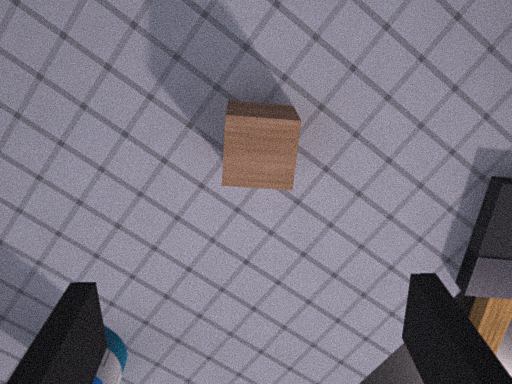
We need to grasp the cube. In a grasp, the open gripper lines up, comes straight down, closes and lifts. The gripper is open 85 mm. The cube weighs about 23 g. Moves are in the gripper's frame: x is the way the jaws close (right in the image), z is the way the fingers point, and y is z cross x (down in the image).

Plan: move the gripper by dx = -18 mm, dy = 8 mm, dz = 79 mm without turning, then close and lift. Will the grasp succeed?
No.

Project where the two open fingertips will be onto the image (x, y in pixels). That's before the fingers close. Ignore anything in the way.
(117, 217) and (304, 213)

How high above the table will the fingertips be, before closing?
45 mm

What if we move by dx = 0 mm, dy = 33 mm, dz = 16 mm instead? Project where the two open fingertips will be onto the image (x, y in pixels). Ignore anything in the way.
(131, 360) and (377, 352)

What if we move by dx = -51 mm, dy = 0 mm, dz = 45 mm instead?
(1, 238) and (228, 232)

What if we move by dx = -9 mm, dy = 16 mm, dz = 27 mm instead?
(105, 300) and (347, 294)

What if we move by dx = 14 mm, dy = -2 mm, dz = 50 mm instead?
(178, 224) and (398, 218)

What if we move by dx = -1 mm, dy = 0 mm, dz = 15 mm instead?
(115, 281) and (385, 274)
